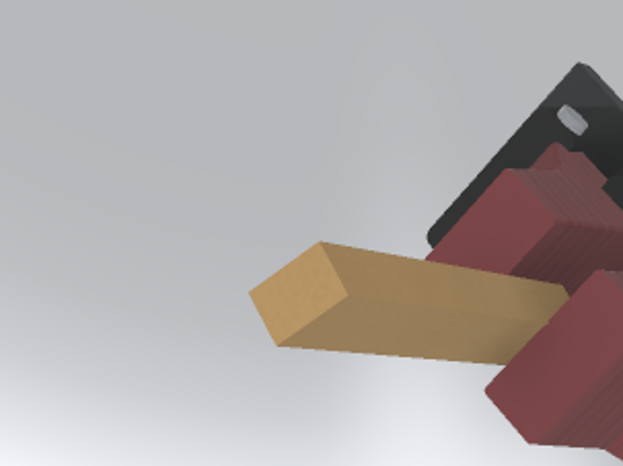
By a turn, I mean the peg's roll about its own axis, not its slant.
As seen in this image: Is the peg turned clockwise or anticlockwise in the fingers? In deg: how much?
12° clockwise

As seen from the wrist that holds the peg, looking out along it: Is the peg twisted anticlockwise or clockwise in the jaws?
anticlockwise
